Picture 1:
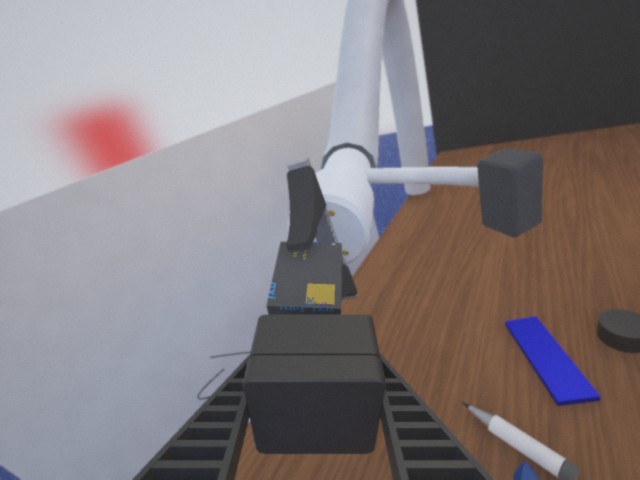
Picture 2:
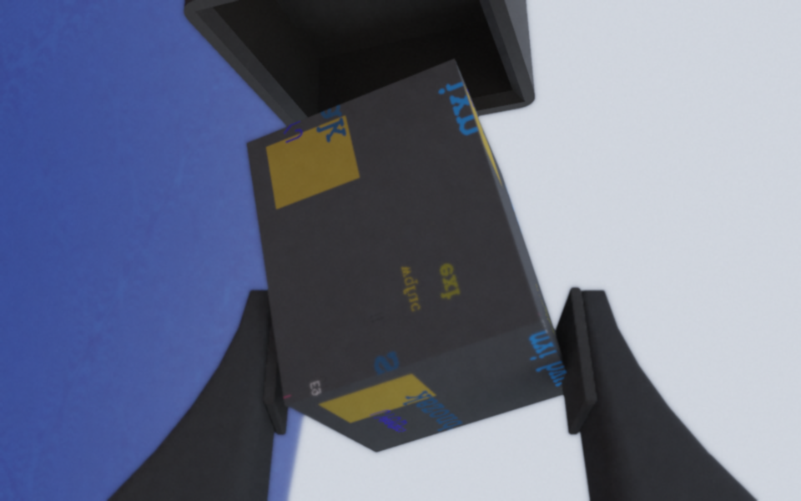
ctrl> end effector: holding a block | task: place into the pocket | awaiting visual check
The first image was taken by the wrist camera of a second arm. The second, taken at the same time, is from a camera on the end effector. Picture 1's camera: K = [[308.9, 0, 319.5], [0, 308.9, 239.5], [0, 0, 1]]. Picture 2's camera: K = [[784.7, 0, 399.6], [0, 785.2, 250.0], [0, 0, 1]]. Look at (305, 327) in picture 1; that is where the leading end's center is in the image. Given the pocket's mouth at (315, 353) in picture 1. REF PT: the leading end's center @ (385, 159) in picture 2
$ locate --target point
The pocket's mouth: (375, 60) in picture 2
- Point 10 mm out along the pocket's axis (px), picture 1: (316, 337)
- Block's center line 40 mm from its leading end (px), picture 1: (311, 269)
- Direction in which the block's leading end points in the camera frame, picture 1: [-0.06, 0.69, -0.72]
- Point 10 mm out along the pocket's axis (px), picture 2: (375, 108)
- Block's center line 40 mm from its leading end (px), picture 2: (436, 363)
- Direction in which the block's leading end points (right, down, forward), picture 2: [-0.21, -0.85, 0.48]
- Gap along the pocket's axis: 17 mm
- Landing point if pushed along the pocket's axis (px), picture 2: (384, 78)
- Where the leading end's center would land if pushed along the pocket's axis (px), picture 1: (304, 354)

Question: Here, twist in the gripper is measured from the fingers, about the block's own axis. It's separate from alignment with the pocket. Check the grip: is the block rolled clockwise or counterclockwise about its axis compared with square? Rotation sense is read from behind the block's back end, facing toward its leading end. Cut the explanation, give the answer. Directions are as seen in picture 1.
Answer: Counterclockwise

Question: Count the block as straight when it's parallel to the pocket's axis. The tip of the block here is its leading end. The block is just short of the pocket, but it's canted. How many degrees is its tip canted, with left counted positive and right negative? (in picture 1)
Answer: +3.0°

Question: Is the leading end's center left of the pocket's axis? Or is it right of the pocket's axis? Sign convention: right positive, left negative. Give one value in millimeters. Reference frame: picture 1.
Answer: -6

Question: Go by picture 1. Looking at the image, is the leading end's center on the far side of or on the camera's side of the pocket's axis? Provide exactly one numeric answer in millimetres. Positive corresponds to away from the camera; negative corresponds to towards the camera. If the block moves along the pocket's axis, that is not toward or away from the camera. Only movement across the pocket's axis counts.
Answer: 1

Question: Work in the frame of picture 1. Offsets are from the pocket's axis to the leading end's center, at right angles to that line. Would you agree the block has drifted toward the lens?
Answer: No

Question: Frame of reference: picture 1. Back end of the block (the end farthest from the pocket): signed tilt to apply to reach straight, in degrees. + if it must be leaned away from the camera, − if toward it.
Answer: 13.2°

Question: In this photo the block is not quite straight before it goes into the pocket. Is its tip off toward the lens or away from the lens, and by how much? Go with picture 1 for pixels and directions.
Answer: Away from the lens, 13.2°
